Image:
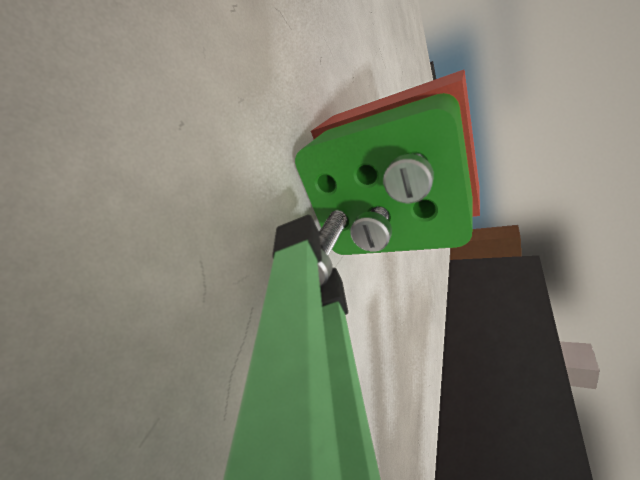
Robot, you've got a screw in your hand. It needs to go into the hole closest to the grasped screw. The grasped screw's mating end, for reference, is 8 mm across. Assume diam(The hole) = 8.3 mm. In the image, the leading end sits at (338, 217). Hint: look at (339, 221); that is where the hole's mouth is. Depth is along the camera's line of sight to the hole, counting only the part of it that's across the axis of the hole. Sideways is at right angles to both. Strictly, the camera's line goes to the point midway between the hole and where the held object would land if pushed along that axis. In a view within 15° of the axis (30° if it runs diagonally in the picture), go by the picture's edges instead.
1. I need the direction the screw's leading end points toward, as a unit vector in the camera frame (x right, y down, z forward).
[0.34, -0.55, 0.76]
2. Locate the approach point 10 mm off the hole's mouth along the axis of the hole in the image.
(331, 233)
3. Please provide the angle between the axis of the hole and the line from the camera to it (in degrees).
38°
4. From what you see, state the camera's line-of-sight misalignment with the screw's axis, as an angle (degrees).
35°
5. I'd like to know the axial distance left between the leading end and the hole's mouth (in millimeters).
2 mm
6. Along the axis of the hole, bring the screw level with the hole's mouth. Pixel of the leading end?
(340, 215)
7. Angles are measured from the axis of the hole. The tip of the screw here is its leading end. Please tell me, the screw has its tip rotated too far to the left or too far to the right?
Too far to the left.
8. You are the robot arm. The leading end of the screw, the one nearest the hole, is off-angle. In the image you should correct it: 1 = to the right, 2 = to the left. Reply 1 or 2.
1
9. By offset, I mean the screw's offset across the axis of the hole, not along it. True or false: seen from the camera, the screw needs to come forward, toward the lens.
False
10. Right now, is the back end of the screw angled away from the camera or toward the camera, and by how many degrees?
Toward the camera, 2 degrees
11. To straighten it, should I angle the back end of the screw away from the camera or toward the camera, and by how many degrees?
Away from the camera, 2 degrees
